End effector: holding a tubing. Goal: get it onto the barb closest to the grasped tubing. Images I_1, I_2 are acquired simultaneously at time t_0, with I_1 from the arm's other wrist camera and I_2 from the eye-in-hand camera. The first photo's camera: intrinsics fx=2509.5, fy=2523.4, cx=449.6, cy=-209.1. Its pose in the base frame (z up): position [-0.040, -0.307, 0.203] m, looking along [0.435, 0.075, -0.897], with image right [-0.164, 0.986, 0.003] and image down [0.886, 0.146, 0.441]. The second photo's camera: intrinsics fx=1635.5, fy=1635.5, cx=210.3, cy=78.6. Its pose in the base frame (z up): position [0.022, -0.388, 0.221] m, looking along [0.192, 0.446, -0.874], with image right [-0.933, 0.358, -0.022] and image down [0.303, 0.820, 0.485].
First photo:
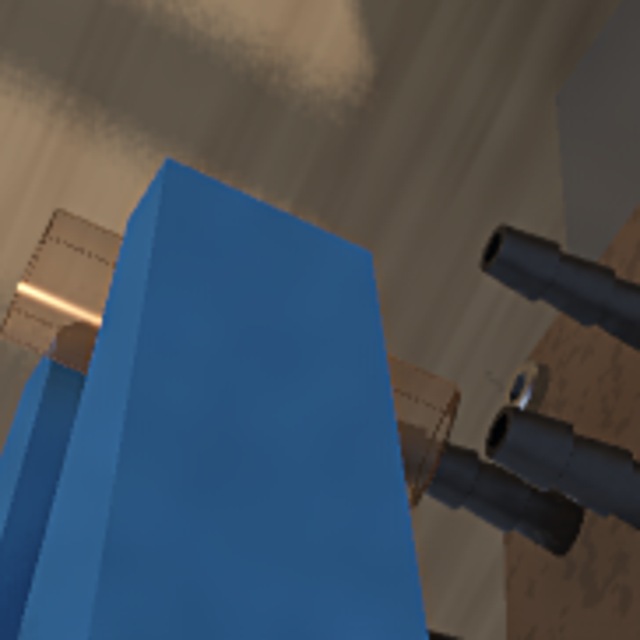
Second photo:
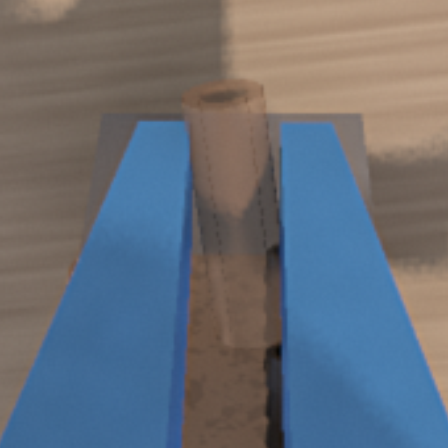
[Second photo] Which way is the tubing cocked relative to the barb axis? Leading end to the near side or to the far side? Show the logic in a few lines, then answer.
If it were straight, the tubing would be seen about 52° from end-on
It's seen about 61° from end-on
Its tail end leans 61 - 52 = 9° to the far side, so its leading end points to the near side
Answer: Near side
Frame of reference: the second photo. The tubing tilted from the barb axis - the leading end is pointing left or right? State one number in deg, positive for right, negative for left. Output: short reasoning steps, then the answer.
Leading end at (254, 331)
20 mm back along its center line: (229, 148)
If it were straight, that would be at (254, 162)
The difference has a component of 25.3 px left
At about 10.45 px/mm, that's 25.3 / 10.45 = 2.4 mm
Its tail end leans asin(2.4 / 20) = 7° that way, so its leading end points right
Answer: +7
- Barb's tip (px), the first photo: (498, 431)
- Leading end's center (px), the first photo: (434, 451)
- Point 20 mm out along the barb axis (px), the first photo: (190, 292)
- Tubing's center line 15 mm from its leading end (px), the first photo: (198, 346)
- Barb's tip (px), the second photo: (285, 351)
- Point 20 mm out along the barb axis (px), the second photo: (287, 184)
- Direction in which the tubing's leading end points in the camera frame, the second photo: [0.13, 0.93, 0.34]
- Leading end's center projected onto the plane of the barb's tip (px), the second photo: (254, 350)
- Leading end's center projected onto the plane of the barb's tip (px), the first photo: (471, 467)
